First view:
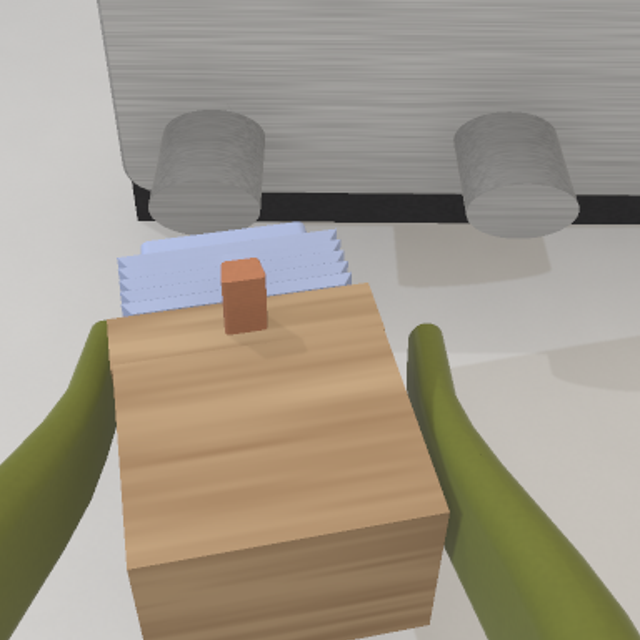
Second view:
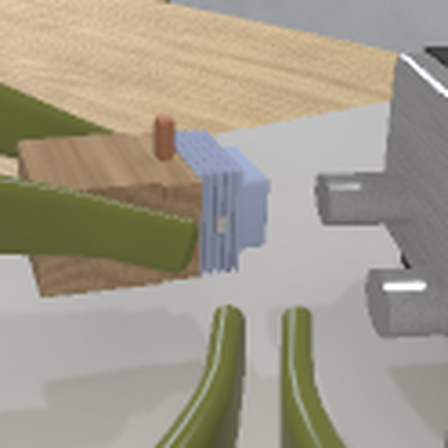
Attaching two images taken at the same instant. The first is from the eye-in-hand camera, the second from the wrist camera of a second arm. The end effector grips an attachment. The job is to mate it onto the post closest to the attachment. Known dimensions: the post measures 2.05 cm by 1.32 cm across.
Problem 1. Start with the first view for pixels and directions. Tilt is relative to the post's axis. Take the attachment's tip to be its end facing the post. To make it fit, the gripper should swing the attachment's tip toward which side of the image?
Right
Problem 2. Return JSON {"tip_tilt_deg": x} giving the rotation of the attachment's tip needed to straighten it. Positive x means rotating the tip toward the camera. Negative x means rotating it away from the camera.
{"tip_tilt_deg": 2}
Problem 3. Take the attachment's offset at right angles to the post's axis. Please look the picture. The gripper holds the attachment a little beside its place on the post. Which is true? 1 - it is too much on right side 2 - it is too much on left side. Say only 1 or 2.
1
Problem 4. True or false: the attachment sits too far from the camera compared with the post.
False
